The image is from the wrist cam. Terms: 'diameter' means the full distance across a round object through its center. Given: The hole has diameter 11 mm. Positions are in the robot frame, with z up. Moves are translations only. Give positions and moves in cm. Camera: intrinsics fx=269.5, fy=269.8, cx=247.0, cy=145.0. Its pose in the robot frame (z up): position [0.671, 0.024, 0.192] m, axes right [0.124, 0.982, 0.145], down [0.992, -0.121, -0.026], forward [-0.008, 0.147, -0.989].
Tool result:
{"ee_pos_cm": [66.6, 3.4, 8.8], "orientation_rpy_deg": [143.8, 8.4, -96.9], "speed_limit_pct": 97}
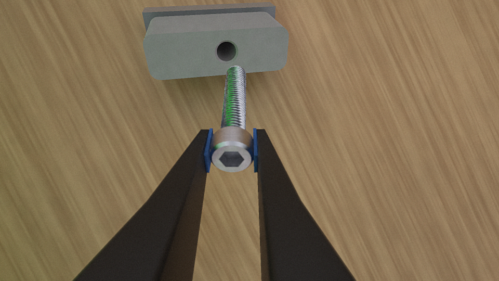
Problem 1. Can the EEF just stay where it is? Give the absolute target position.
[66.6, 3.4, 8.8]
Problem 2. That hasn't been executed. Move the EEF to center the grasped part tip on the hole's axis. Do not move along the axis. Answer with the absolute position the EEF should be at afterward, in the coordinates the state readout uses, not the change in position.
[66.3, 3.2, 9.1]
